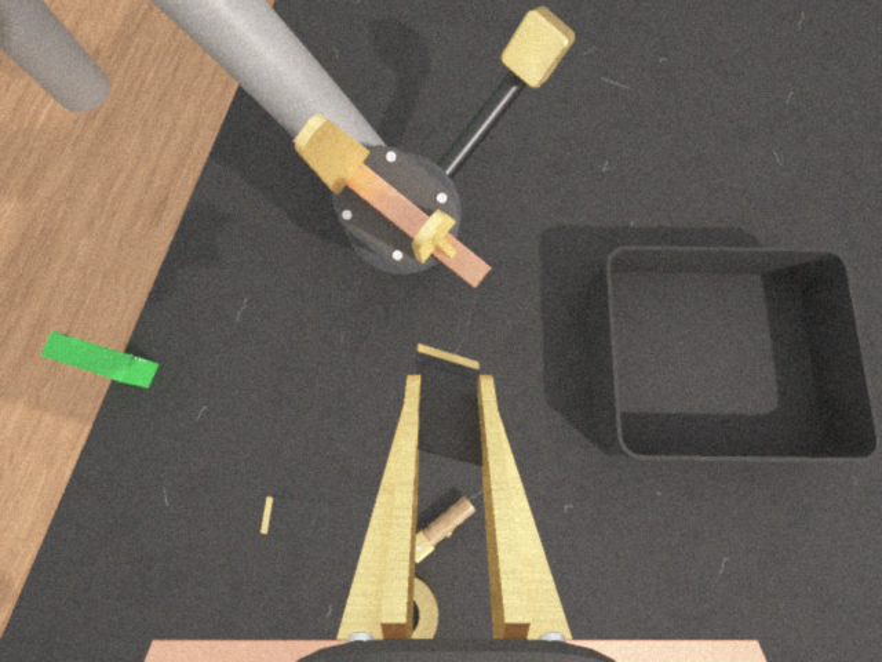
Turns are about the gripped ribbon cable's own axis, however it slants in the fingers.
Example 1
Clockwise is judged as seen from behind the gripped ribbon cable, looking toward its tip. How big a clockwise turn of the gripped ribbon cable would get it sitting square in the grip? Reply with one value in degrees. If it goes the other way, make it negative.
-22
